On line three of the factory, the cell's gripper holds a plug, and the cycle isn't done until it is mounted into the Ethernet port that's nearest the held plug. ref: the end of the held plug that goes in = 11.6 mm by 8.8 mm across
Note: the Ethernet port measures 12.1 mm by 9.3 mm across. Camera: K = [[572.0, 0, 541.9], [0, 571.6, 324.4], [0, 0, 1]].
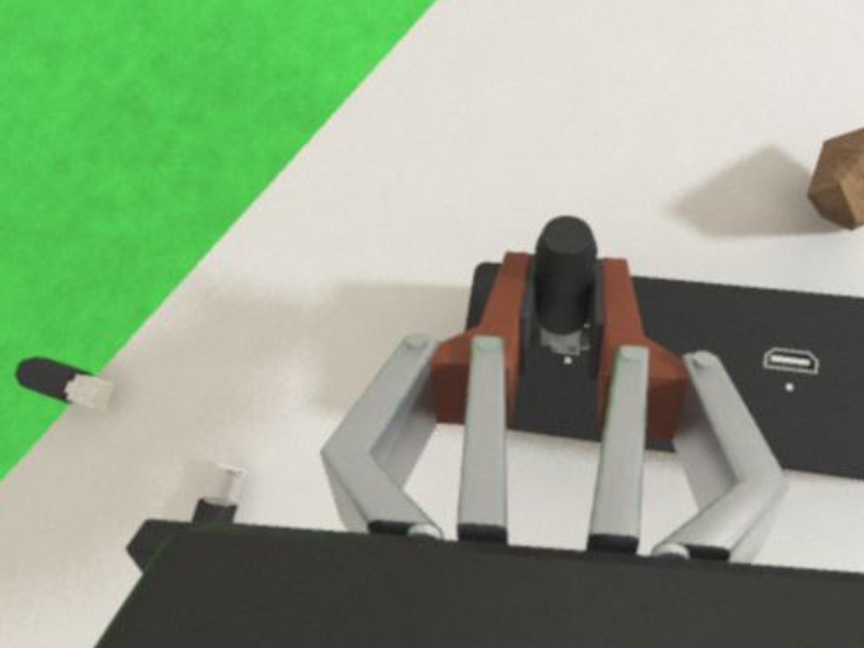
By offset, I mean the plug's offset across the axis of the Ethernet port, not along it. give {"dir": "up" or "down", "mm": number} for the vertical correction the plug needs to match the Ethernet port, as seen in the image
{"dir": "up", "mm": 2}
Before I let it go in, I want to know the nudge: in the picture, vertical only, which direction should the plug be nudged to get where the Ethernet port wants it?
Up
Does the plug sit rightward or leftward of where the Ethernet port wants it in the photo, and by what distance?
Leftward, 3 mm
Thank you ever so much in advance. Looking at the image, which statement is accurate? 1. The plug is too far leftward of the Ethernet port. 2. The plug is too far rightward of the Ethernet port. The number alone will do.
1
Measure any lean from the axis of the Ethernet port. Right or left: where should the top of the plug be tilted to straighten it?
left
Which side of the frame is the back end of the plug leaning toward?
Right
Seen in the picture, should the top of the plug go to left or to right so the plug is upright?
left
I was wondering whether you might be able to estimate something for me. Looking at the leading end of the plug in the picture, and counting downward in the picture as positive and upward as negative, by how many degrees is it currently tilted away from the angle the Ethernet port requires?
+18°
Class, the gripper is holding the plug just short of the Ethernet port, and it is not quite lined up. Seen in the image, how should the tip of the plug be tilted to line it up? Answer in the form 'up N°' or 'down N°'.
up 18°
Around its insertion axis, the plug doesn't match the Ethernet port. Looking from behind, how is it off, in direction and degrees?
Counter-clockwise by 5°
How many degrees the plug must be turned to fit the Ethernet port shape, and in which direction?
5° clockwise
